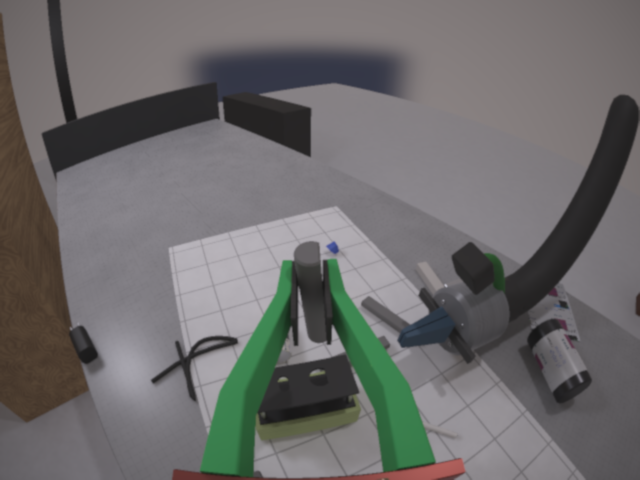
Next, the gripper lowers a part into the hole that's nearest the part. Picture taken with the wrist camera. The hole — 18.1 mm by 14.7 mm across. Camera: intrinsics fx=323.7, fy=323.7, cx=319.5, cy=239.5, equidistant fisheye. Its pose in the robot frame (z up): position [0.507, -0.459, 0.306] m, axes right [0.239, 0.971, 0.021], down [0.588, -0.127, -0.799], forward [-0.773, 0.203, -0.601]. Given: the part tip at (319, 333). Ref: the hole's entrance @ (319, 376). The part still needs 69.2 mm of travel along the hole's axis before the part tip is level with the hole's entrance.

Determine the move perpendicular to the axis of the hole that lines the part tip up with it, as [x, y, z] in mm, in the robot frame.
[-4.1, 2.9, 0.0]

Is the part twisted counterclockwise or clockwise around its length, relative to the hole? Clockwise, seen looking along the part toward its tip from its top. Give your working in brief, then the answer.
Across its tip, its midline runs from (311, 333) to (327, 332)
Matched to the hole, that would run from (311, 335) to (326, 331)
So it's rolled about 11° clockwise
So: clockwise

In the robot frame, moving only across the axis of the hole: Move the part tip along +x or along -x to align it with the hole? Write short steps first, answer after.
Move right ≈ 1.7 mm, along [0.27, 0.96, 0.00]
Move to the far side ≈ 4.8 mm, along [-0.96, 0.27, 0.00]
x: 1.7 × 0.27 + 4.8 × -0.96 = -4.1 mm
So: -x

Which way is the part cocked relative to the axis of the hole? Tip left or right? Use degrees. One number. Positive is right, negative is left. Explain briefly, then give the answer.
Tip at (319, 333)
50 mm back along its center line: (314, 291)
If it were straight, that would be at (320, 279)
The difference has a component of 5.9 px left
At about 1.83 px/mm, that's 5.9 / 1.83 = 3.2 mm
Its top leans asin(3.2 / 50) = 4° that way, so its tip points right
So: +4

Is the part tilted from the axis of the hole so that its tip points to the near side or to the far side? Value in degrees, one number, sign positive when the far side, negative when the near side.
+10

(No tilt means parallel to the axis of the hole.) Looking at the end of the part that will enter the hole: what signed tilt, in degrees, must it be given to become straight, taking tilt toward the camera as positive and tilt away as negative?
10°

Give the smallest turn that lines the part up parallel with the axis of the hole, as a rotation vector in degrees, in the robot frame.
[-6, -8, 0]

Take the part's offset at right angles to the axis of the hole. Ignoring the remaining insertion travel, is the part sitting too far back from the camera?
No.

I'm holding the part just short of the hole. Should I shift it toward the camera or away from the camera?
I should shift it away from the camera.

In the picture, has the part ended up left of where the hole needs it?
Yes

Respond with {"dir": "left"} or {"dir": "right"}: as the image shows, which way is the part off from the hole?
{"dir": "left"}

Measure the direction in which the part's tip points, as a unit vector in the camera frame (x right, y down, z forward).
[0.05, 0.69, 0.72]

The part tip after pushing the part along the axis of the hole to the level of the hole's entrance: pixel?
(317, 381)

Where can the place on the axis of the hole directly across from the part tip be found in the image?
(321, 327)
